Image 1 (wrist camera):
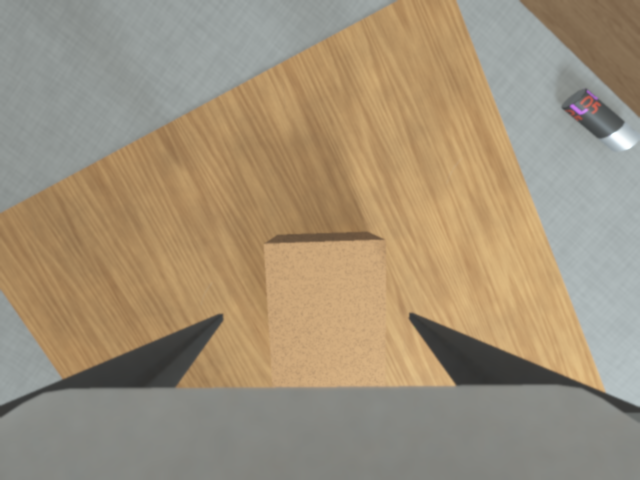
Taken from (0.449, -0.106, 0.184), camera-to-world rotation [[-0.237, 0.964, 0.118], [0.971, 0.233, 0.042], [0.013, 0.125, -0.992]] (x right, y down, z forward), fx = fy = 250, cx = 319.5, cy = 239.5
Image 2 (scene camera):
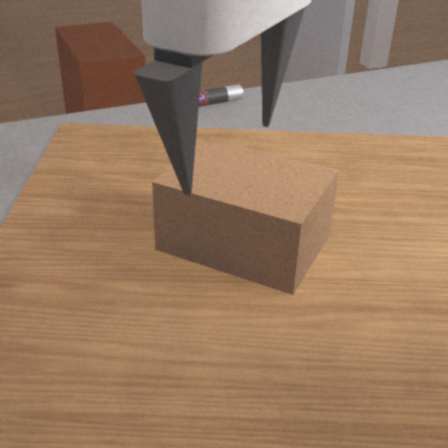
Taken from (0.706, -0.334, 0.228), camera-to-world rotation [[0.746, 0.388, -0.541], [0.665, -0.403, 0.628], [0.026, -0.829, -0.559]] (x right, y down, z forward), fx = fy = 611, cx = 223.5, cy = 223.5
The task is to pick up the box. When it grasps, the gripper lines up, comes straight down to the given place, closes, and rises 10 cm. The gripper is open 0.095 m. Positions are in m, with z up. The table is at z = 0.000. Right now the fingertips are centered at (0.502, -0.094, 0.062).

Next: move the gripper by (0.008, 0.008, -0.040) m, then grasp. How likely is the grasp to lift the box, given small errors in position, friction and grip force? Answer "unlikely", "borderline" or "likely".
likely

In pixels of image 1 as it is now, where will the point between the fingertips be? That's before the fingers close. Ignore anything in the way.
(325, 305)

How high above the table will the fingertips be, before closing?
0.022 m
